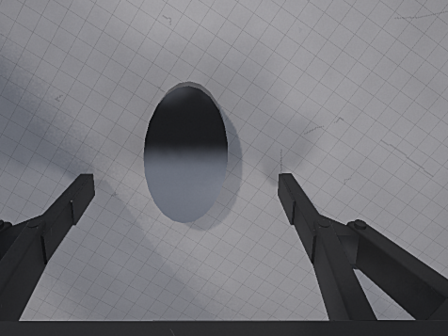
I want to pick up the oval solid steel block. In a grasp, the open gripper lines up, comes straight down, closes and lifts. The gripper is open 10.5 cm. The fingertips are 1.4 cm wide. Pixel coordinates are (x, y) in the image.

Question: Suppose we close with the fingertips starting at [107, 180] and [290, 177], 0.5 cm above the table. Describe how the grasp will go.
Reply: It's held firmly, and lifts cleanly.
